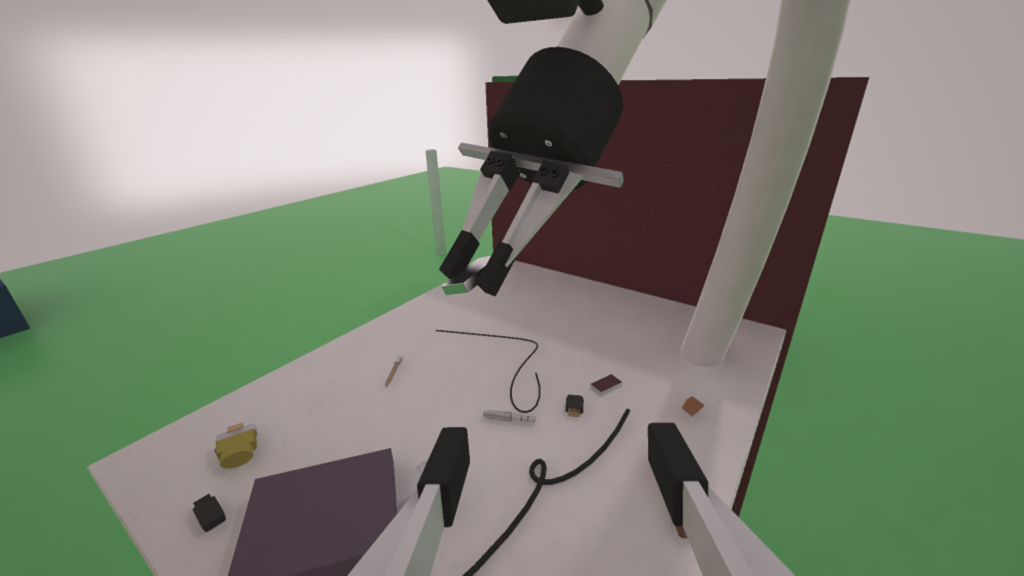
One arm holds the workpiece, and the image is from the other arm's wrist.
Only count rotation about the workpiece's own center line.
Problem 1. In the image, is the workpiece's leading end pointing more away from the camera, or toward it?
Toward
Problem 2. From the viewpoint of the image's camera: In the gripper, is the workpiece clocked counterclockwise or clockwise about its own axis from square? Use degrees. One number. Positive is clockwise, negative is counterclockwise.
-26.0
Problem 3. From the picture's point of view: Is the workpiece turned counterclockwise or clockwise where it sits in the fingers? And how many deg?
Counterclockwise, 26.0°
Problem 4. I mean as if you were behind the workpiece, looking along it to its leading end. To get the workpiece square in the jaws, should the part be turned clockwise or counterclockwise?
Counterclockwise
